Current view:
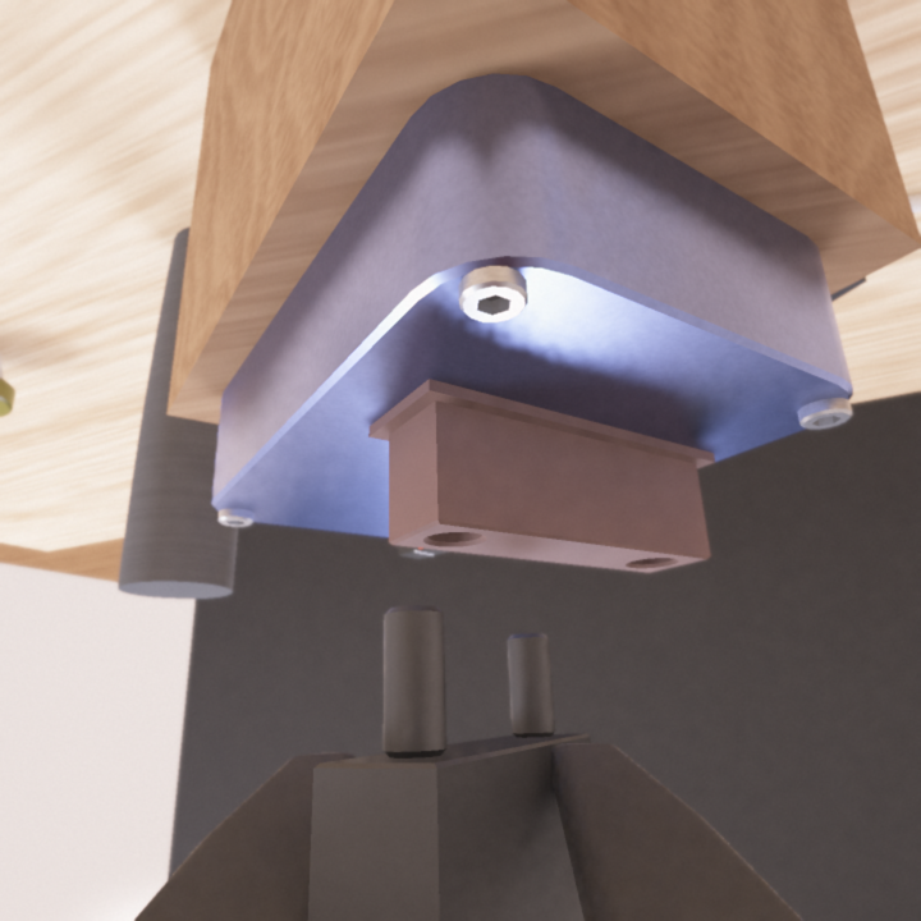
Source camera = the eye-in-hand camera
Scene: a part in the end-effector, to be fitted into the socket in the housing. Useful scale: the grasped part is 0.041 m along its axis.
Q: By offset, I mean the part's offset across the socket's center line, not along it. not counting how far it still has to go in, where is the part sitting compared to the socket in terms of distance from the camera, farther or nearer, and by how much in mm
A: nearer, 5.7 mm

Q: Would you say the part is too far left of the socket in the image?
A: Yes

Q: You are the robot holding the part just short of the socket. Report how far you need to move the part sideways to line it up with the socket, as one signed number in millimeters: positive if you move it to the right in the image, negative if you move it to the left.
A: +11.2 mm

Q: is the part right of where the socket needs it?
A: no
